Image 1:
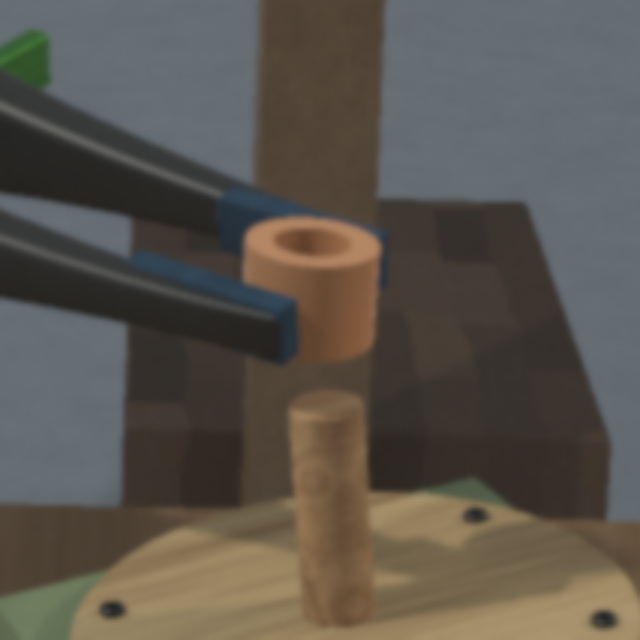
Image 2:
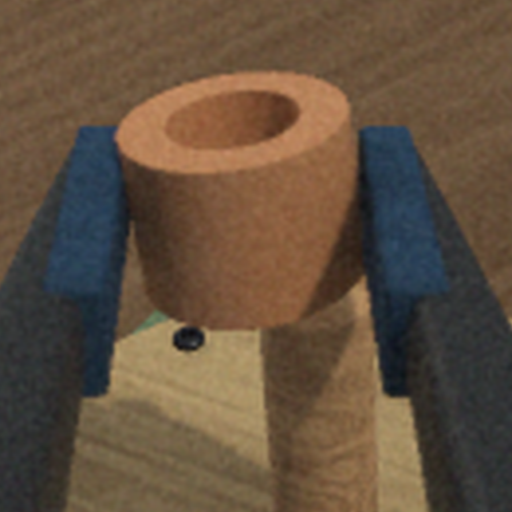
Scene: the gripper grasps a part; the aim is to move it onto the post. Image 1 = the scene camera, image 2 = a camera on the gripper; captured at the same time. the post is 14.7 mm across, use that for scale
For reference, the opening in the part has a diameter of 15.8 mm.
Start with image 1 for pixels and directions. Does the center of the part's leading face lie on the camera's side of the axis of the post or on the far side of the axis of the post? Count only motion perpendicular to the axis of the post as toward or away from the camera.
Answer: far side

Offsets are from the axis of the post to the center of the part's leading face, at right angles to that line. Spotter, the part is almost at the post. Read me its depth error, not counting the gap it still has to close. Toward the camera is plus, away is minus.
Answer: -10.6 mm
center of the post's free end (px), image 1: [325, 405]
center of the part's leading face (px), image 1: [306, 336]
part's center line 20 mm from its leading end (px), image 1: [312, 242]
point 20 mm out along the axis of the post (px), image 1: [319, 311]
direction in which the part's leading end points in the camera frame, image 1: [-0.05, 0.97, 0.24]
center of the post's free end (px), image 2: [314, 295]
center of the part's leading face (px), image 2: [255, 271]
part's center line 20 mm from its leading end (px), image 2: [232, 119]
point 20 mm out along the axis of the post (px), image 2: [308, 162]
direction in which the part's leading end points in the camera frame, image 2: [0.14, 0.91, 0.39]
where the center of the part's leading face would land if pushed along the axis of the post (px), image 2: [260, 340]
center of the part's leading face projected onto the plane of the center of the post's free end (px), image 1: [309, 384]

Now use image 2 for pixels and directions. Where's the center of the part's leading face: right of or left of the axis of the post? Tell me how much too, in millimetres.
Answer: left, 7.1 mm

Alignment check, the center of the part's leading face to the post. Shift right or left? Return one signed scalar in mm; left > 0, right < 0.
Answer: -7.1
